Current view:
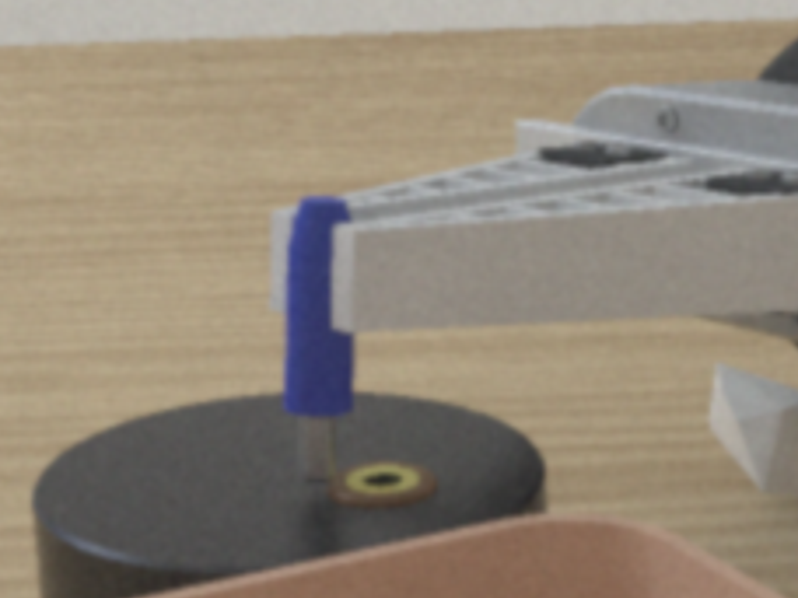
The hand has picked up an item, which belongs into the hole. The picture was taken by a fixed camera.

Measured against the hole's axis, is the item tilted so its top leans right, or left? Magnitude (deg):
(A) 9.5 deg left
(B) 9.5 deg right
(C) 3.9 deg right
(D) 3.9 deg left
C
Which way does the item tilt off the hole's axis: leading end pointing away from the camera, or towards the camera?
Towards
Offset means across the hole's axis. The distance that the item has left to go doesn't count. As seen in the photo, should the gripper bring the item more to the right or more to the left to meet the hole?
It should bring it more to the right.
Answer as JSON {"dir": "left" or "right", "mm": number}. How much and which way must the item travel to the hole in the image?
{"dir": "right", "mm": 9.8}
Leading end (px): (316, 479)
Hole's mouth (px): (382, 479)
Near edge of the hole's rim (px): (383, 487)
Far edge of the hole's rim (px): (381, 472)
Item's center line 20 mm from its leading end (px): (319, 348)
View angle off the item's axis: 72.8 deg
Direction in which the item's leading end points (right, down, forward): [-0.04, 0.98, 0.18]
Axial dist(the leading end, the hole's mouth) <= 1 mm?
Yes
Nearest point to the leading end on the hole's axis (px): (382, 475)
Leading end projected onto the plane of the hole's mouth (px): (317, 484)
